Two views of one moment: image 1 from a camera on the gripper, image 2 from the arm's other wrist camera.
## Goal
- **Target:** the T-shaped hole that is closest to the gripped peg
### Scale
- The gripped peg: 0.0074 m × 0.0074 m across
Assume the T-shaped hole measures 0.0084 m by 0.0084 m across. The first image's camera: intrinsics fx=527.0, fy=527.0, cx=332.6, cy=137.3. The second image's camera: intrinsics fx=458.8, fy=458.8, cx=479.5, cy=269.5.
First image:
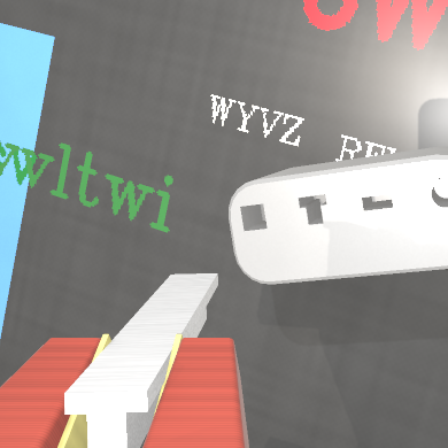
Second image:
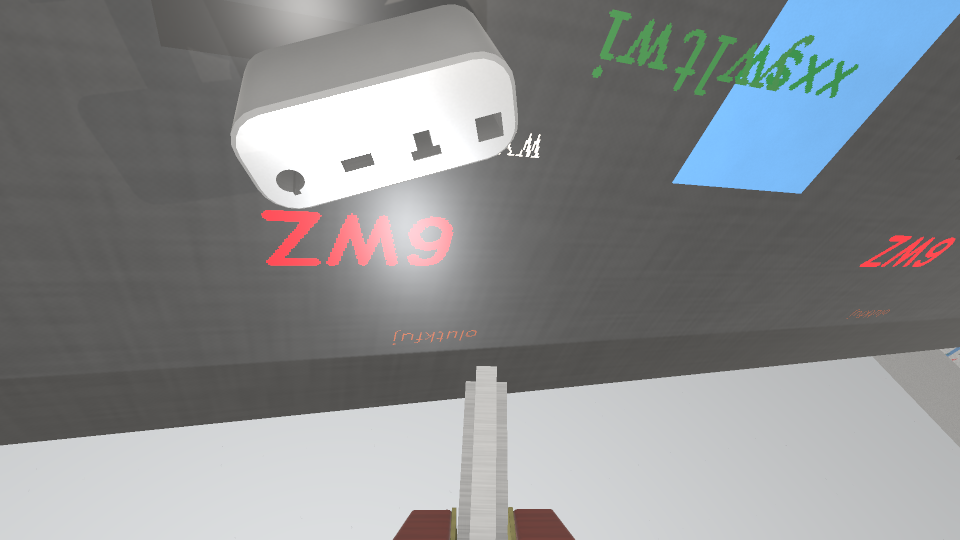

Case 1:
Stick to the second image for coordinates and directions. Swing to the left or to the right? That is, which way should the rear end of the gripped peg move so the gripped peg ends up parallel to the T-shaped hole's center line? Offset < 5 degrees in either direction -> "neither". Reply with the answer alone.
right
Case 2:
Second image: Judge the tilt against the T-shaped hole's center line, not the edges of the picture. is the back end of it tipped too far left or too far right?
left
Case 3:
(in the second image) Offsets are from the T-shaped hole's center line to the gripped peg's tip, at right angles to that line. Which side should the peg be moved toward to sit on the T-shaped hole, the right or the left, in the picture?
right
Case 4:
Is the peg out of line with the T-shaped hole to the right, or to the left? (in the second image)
left
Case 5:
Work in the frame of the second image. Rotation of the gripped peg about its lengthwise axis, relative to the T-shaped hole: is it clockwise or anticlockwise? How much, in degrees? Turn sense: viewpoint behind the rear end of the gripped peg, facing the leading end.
8 degrees clockwise
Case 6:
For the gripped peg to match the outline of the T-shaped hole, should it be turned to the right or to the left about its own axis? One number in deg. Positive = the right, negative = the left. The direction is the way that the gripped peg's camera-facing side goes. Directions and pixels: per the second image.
-8
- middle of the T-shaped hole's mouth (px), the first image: (313, 210)
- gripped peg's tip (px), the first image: (195, 296)
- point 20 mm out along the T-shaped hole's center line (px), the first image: (293, 224)
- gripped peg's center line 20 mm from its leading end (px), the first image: (159, 351)
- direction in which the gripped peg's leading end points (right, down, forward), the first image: [-0.04, -0.04, 1.00]
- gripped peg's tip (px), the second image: (486, 376)
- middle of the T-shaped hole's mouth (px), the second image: (424, 144)
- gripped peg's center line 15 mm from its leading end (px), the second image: (484, 463)
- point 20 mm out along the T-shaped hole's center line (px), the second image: (437, 186)
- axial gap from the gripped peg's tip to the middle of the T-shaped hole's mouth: 76.4 mm
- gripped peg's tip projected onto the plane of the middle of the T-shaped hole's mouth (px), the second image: (419, 146)
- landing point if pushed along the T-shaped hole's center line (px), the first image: (318, 209)
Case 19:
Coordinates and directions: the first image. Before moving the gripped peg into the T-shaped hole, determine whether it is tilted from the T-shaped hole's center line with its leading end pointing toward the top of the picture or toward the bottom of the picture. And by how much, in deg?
1 degree down
